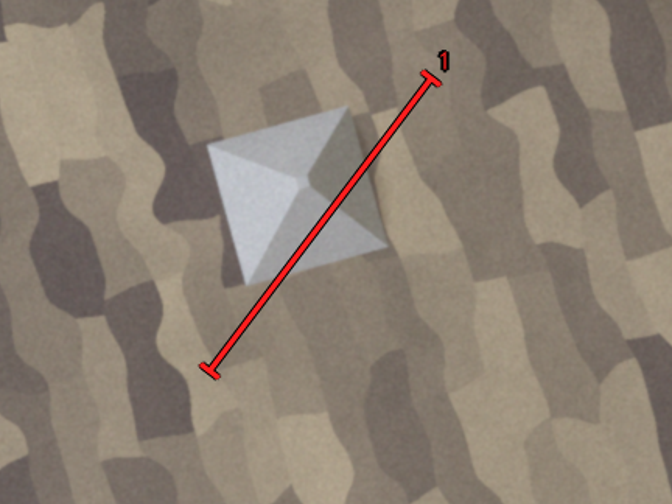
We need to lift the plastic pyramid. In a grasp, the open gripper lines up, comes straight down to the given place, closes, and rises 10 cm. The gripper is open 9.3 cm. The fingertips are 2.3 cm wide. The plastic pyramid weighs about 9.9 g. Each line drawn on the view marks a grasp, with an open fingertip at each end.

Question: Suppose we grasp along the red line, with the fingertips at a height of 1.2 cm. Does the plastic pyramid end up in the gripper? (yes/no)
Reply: no
